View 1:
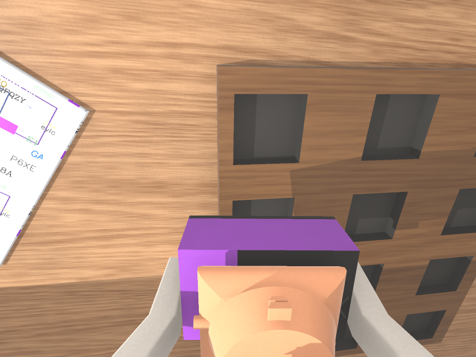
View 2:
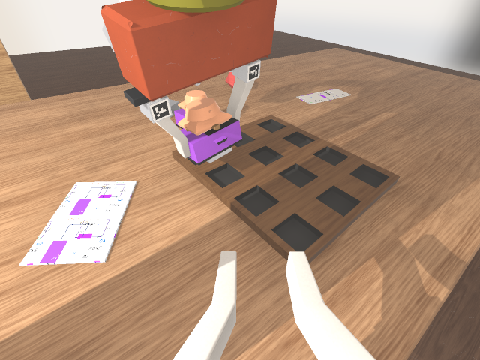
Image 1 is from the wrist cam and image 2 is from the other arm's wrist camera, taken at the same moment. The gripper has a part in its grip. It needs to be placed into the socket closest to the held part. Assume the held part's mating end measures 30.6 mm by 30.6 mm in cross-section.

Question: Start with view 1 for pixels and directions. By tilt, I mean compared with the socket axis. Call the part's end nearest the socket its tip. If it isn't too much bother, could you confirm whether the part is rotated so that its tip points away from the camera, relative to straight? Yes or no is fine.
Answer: Yes
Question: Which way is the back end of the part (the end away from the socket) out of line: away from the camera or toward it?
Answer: Toward it
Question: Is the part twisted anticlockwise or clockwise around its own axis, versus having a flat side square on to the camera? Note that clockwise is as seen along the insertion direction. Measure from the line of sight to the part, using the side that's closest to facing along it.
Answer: Clockwise
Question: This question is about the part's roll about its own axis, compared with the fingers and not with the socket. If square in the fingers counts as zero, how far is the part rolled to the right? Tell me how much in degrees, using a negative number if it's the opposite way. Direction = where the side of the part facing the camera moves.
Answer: 0.0
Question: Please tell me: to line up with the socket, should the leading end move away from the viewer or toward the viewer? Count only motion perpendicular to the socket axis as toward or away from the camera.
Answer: Away
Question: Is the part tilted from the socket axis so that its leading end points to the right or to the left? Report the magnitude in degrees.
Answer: Right, 4.8°
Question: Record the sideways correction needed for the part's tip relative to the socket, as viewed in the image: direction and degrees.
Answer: Left, 4.8°
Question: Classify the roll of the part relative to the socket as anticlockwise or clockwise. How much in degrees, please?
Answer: 0.0°
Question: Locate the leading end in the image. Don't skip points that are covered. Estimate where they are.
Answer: [258, 246]
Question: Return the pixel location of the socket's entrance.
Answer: [262, 225]
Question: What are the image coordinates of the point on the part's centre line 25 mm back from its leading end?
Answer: [264, 284]
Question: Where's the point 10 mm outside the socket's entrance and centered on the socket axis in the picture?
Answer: [266, 236]
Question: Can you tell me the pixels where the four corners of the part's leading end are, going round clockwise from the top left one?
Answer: [226, 216], [293, 217], [288, 273], [226, 273]
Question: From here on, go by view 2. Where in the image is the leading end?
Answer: [213, 152]
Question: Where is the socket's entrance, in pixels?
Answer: [224, 174]
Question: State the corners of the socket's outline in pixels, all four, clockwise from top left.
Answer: [204, 173], [227, 163], [245, 176], [222, 188]
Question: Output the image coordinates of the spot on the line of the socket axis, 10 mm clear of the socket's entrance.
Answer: [224, 168]
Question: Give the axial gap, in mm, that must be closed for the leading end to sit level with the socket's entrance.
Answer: 29.3 mm
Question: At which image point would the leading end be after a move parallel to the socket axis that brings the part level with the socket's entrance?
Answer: [213, 173]
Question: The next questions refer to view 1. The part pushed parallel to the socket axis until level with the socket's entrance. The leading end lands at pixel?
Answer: [247, 211]
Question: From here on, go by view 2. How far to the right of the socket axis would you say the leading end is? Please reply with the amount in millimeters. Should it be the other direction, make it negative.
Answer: -12.9
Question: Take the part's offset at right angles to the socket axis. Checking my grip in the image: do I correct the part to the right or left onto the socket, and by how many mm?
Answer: Right, 12.9 mm
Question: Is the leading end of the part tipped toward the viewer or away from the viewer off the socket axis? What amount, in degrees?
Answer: Toward, 1.3°
